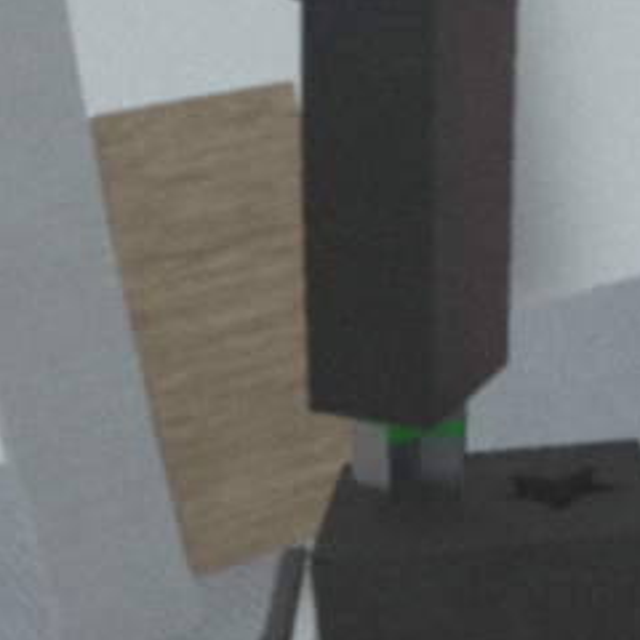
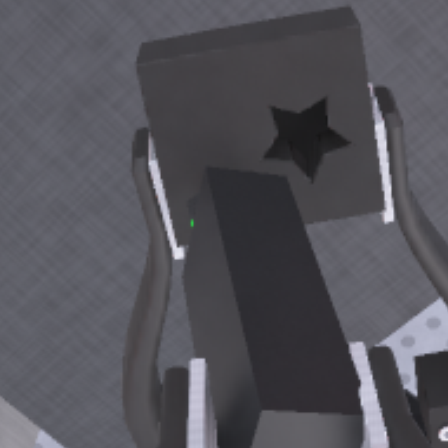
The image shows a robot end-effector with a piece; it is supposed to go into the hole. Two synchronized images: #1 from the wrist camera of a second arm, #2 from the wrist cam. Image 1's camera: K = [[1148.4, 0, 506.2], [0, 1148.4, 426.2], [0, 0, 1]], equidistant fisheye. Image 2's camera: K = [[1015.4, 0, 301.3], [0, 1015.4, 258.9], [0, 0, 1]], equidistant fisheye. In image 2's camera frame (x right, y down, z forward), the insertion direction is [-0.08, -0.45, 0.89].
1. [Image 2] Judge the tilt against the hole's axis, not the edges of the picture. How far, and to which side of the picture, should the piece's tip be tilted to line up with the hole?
6° to the right
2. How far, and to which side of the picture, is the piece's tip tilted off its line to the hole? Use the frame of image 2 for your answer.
6° to the left
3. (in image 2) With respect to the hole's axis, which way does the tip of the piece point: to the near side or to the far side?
Near side
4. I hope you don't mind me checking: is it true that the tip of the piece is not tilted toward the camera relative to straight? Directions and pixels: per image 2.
No
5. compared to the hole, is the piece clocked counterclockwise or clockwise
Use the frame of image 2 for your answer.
clockwise
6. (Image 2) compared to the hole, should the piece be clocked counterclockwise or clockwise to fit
counterclockwise
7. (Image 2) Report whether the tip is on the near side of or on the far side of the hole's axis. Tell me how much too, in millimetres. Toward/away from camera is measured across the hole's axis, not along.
Far side, 7.6 mm
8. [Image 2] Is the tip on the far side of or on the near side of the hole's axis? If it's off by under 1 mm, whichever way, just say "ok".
Far side
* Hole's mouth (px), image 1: [554, 487]
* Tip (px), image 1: [414, 483]
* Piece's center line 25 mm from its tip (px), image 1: [413, 272]
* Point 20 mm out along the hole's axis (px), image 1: [543, 324]
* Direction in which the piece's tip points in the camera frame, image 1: [-0.02, 0.93, 0.38]
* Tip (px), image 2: [224, 193]
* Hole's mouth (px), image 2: [304, 138]
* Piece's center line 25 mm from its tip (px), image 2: [243, 268]
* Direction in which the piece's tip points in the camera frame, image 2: [-0.19, -0.55, 0.81]
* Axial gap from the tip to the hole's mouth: 3.9 mm
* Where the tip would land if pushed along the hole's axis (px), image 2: [224, 185]
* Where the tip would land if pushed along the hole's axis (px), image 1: [417, 514]
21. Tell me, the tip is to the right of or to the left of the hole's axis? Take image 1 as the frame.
Left
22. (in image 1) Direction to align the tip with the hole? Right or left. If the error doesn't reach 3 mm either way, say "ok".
Right
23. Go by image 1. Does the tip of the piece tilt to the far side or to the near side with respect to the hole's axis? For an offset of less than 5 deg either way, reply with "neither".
Far side
